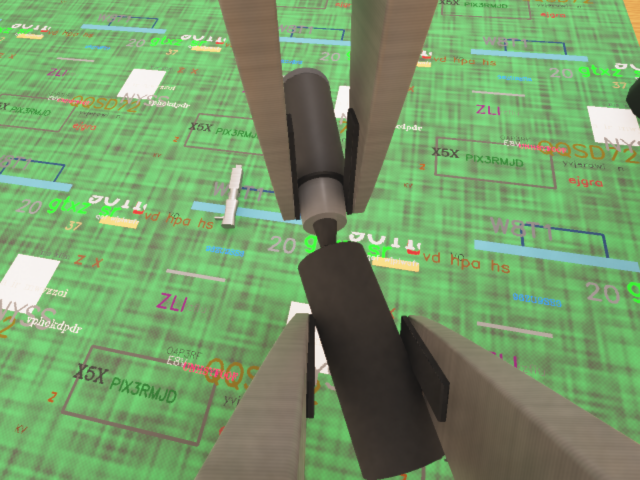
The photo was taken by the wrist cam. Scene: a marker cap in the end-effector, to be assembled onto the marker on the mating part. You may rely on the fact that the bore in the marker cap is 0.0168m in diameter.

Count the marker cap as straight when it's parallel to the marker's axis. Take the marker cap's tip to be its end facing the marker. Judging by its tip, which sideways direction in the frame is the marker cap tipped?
Left

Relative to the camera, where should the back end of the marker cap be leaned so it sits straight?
Toward the camera

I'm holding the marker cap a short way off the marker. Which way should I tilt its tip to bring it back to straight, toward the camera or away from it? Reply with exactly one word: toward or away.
away
